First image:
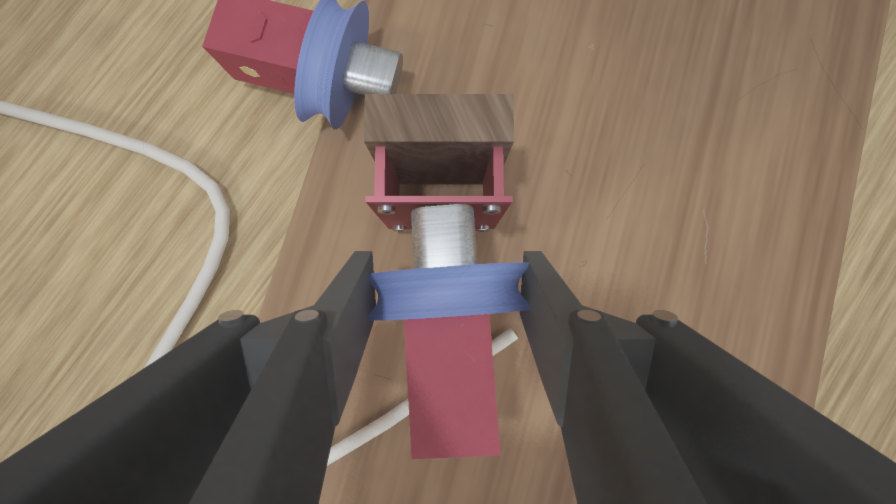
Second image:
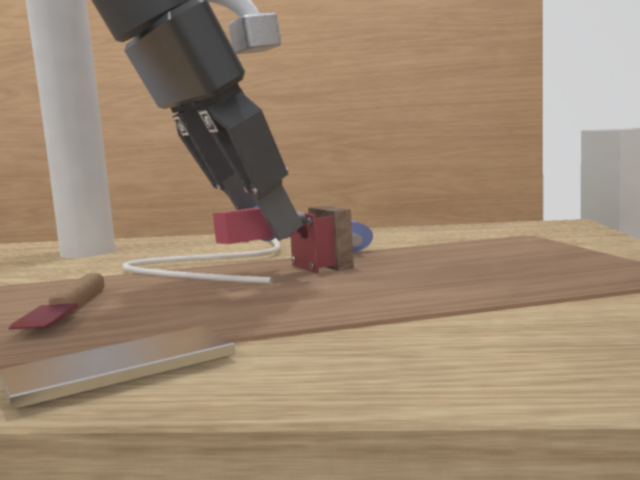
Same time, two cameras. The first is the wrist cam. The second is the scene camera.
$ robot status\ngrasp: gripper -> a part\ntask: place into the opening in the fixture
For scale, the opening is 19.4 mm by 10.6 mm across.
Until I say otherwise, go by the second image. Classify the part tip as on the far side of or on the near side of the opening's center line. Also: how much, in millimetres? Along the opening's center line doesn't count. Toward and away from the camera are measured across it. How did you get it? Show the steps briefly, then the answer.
The second image: tip at (300, 217), opening at (302, 231)
The first image: tip at (442, 208), opening at (445, 213)
Let g be the gap along the axis, d the offset away from the second image's camera, and s the offset downward in the second image
s ≈ -11.3 mm
In the second image it looks 0.4 mm out along the axis: 0.9 g + 0.44 d + 0.01 s = 0.4
In the first image it looks -1.1 mm across the axis (right is positive): -0.99 d + 0.15 s = -1.1
Solving: g = 0.9 mm, d = -0.6 mm
Final answer: near side, 0.6 mm
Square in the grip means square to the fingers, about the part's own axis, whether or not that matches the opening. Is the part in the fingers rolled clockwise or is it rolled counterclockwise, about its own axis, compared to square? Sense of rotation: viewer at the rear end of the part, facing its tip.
counterclockwise
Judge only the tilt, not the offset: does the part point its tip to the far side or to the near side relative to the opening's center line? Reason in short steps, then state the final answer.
Tip at (300, 217)
50 mm back along its center line: (242, 225)
If it were straight, that would be at (240, 225)
The difference has a component of 1.6 px to the near side
At about 0.48 px/mm, that's 1.6 / 0.48 = 3.3 mm
Its rear end leans asin(3.3 / 50) = 4° that way, so its tip points to the far side
Final answer: far side
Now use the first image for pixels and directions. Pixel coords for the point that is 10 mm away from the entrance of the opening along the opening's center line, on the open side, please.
(445, 243)
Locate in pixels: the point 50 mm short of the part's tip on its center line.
(453, 377)
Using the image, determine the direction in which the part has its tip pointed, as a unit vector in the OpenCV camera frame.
[-0.07, -0.99, 0.11]
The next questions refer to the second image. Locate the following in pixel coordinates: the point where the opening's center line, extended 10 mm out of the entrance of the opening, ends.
(291, 233)
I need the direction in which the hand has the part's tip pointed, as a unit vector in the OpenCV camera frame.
[0.84, -0.13, 0.53]
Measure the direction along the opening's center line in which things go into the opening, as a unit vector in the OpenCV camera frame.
[0.87, -0.13, 0.47]
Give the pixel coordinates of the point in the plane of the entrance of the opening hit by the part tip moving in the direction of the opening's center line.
(300, 217)
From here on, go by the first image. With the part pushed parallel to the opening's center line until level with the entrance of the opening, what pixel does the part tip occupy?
(442, 206)
